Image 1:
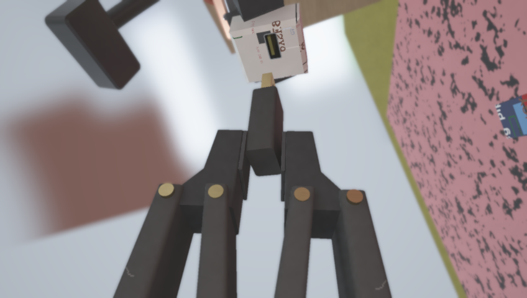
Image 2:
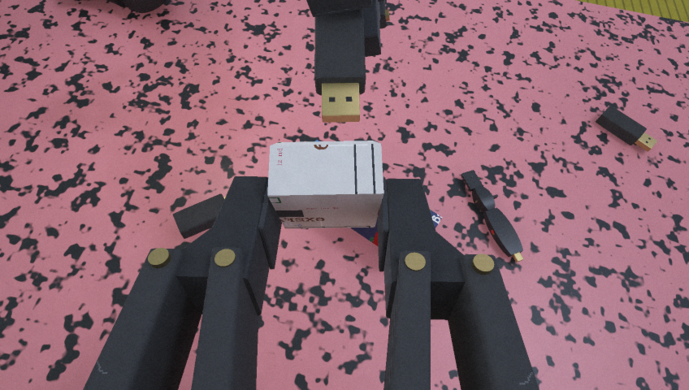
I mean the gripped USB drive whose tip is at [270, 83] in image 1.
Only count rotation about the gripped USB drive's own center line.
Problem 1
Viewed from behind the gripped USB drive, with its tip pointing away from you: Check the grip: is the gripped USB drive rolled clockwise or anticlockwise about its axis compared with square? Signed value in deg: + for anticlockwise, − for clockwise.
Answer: 11.7
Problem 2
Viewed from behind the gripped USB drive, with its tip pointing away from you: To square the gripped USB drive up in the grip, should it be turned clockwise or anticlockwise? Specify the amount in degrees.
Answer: Clockwise, 11.7°
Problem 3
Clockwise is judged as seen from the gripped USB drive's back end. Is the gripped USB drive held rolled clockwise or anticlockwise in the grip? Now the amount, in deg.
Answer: Anticlockwise, 11.7°
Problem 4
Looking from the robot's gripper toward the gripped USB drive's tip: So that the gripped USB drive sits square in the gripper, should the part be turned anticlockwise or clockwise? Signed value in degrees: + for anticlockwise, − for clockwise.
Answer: -11.7
